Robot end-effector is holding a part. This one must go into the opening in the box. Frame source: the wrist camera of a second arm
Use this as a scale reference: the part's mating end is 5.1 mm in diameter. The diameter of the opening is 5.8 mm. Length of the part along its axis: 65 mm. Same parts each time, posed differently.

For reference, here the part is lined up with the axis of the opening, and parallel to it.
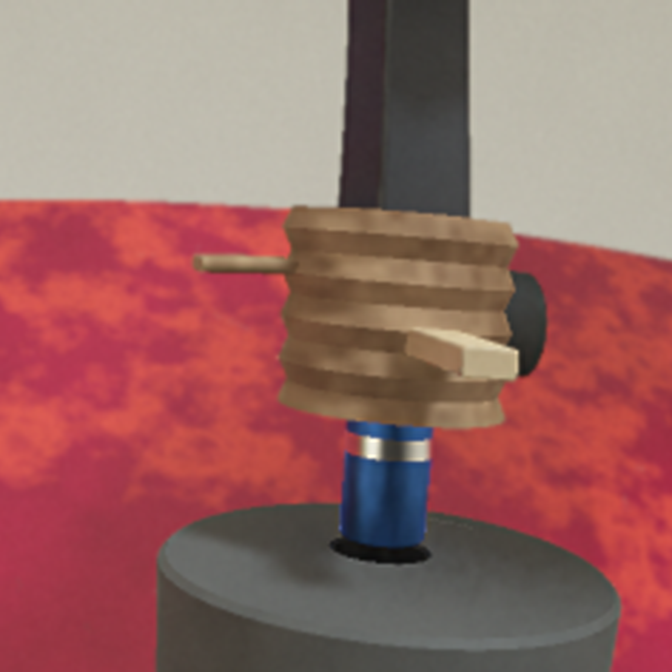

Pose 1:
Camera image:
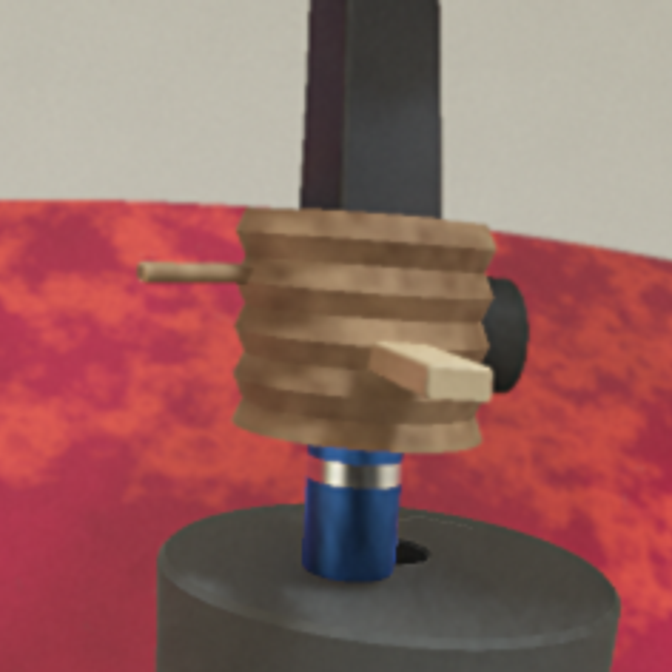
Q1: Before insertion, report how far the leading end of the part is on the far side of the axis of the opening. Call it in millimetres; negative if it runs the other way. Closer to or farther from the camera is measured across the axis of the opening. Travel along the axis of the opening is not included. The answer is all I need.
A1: -6.7
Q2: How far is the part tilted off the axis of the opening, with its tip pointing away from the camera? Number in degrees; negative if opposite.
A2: 0
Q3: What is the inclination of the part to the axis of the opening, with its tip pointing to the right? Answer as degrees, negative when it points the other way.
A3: 0
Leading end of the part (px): (347, 568)
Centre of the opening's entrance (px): (380, 549)

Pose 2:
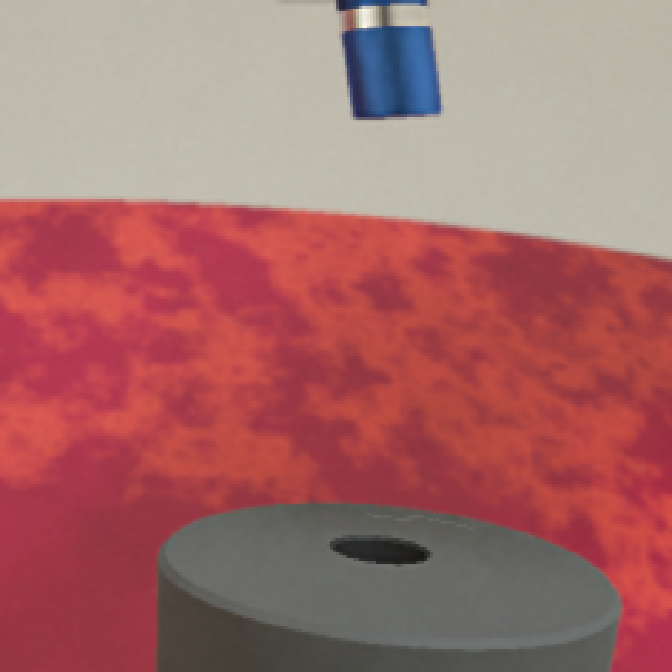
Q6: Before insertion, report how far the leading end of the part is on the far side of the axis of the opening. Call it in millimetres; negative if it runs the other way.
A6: +1.4
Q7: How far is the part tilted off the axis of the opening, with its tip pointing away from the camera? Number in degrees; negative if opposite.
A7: +3
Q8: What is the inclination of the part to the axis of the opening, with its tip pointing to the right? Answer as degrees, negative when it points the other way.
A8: +8
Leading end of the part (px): (397, 116)
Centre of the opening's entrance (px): (380, 549)

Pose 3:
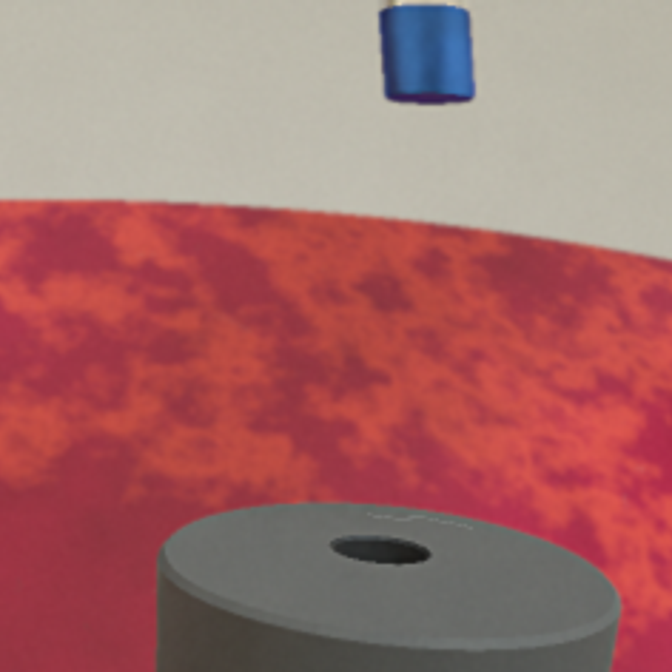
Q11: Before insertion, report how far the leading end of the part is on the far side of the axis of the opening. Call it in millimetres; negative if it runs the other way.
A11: +0.7
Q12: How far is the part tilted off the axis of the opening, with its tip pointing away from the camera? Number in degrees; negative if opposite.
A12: -2
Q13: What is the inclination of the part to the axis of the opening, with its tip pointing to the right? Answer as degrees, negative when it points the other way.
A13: +5
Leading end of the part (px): (429, 99)
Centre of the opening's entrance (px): (380, 549)

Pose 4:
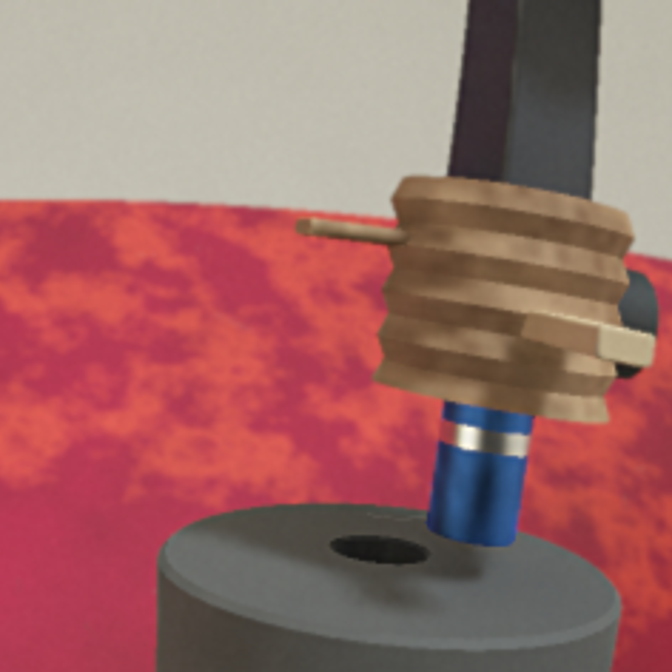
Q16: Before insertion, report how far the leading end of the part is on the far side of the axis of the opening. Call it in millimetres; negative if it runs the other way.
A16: -3.5
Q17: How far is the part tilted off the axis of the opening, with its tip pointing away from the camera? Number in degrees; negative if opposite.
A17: -2
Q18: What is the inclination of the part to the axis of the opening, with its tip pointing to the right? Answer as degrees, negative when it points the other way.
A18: -3
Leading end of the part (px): (470, 534)
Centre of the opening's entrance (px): (380, 549)

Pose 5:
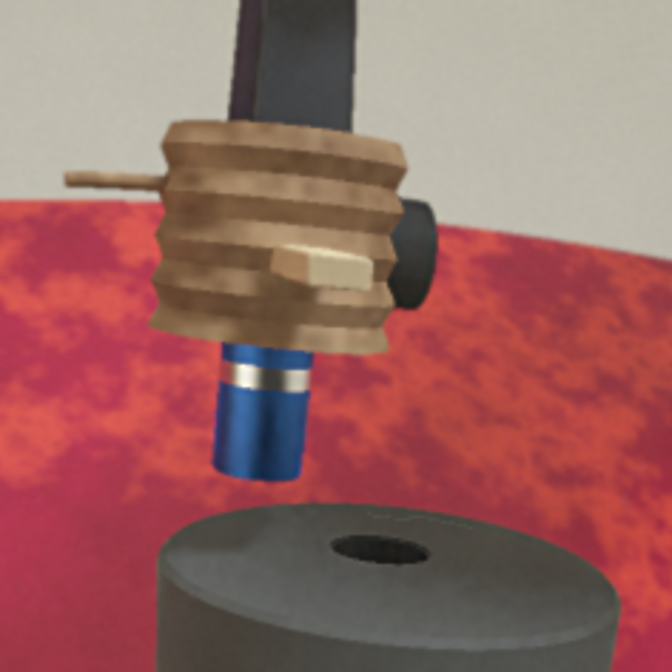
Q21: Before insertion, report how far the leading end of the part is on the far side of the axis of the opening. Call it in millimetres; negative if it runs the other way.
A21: -3.1
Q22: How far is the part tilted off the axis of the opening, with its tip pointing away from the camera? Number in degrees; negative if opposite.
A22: 0
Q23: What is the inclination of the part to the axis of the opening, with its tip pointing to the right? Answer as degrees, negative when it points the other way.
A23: -3
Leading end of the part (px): (256, 471)
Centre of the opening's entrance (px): (380, 549)

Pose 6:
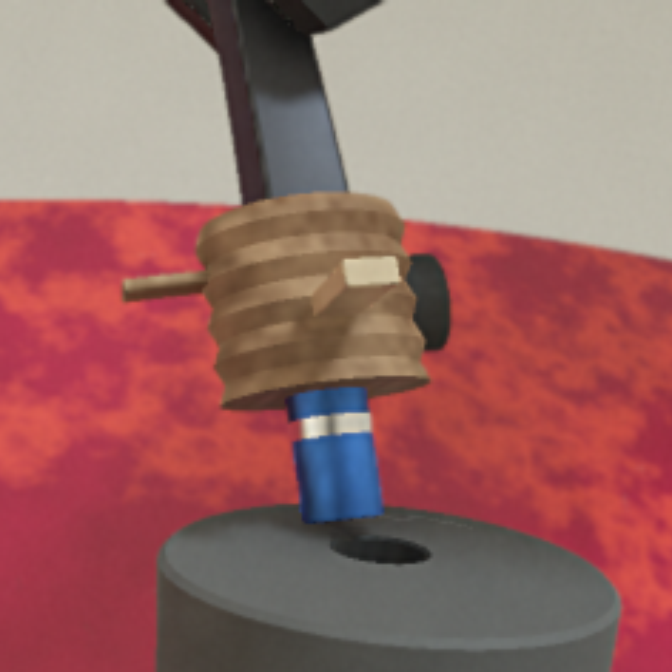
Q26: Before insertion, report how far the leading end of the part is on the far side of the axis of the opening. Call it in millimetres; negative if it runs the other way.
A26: +2.7
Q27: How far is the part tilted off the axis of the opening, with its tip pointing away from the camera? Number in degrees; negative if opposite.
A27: -15
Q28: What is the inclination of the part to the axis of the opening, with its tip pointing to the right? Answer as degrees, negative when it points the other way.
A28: +12
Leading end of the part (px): (343, 519)
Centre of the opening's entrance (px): (380, 549)
